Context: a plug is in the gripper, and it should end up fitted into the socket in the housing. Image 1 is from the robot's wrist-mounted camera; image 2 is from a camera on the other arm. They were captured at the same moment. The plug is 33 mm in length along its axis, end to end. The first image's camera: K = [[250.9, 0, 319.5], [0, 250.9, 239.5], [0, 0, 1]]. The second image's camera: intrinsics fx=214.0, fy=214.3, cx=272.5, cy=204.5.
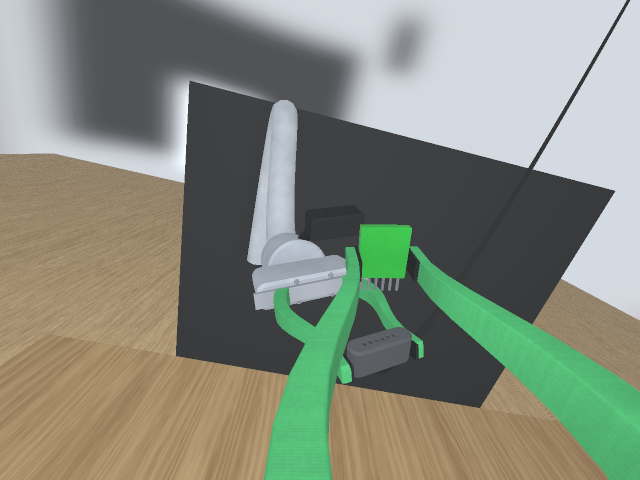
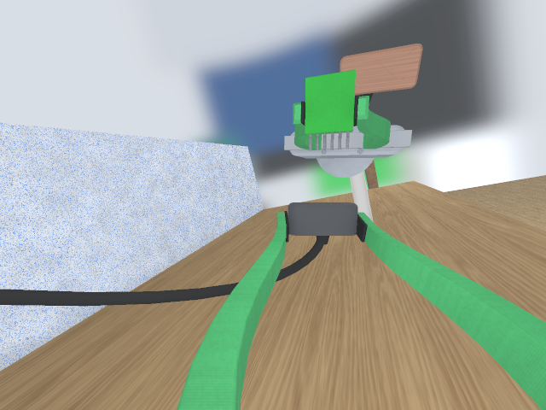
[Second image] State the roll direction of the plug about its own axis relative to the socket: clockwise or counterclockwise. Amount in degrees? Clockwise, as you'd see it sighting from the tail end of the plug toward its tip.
Clockwise, 21°

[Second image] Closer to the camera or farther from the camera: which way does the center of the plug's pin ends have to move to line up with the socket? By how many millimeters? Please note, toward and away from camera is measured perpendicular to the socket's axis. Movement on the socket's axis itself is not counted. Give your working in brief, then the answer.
The second image: tip at (328, 149), socket at (324, 203)
The first image: tip at (378, 289), socket at (379, 339)
Let g be the gap along the axis, d the offset away from the second image's camera, and s the offset to the right in the second image
s ≈ 1.0 mm
In the second image it looks 26.0 mm out along the axis: 0.99 g + 0.15 d = 26.0
In the first image it looks 22.8 mm out along the axis: 0.73 g - 0.63 d - 0.26 s = 22.8
Solving: g = 27.1 mm, d = -5.3 mm
=> Farther, 5.3 mm

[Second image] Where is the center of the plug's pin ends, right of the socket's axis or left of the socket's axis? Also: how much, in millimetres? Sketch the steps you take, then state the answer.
Tip at (328, 149), socket at (324, 203)
Gap along the axis ≈ 27.1 mm
Pushed straight in, it lands at (325, 205)
Its miss has a component of 2.0 px right
Scale that way ≈ 1.98 px/mm
Offset = 2.0 / 1.98 = 1.0 mm
=> Right, 1.0 mm
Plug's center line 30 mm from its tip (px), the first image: (384, 232)
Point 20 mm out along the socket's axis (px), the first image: (382, 307)
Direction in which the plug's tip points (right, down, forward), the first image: [0.00, 0.92, 0.38]
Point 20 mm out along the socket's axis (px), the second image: (325, 165)
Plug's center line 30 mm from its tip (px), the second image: (329, 83)
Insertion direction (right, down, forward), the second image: [0.00, 0.99, 0.17]
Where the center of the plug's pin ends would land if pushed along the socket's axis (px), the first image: (374, 332)
